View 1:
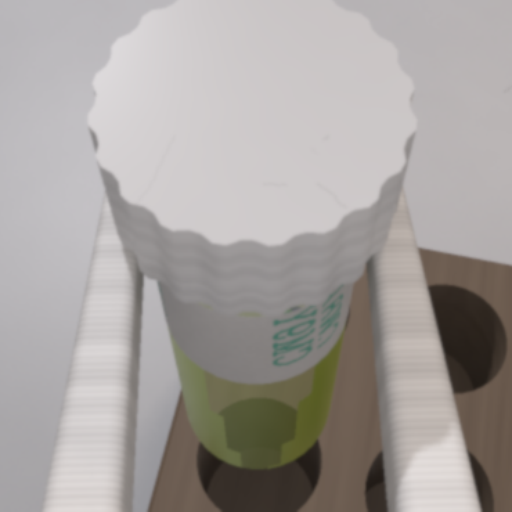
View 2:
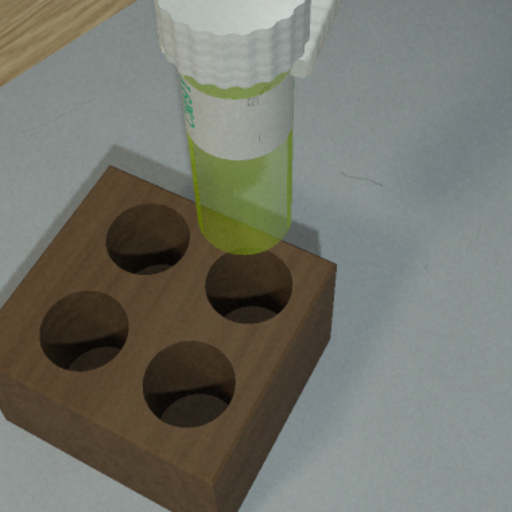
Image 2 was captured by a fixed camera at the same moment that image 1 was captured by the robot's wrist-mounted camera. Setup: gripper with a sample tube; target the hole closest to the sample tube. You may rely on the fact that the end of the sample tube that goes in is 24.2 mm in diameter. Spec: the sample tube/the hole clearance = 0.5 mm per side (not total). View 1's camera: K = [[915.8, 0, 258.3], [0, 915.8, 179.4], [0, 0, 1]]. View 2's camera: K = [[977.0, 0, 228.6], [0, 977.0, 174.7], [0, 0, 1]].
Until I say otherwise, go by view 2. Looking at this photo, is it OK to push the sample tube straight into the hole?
Yes. It's lined up and straight, so push it straight in.
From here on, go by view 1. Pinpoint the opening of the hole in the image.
(259, 458)
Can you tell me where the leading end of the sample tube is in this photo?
(258, 397)
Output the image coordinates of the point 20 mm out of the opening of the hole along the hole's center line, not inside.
(258, 428)
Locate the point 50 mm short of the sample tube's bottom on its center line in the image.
(255, 260)
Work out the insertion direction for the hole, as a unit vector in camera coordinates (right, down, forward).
[0.01, 0.53, 0.85]
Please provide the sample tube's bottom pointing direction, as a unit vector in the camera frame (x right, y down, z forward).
[0.01, 0.53, 0.85]
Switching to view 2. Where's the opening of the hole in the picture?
(248, 284)
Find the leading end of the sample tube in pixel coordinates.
(244, 216)
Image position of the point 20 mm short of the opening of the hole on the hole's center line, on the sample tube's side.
(246, 247)
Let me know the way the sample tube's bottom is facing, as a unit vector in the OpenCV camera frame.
[0.04, 0.59, 0.81]
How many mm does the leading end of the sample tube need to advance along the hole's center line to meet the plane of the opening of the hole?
35.8 mm
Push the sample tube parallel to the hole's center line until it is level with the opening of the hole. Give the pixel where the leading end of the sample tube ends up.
(248, 285)
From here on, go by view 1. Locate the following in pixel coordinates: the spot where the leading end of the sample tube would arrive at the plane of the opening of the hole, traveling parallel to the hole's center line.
(259, 456)
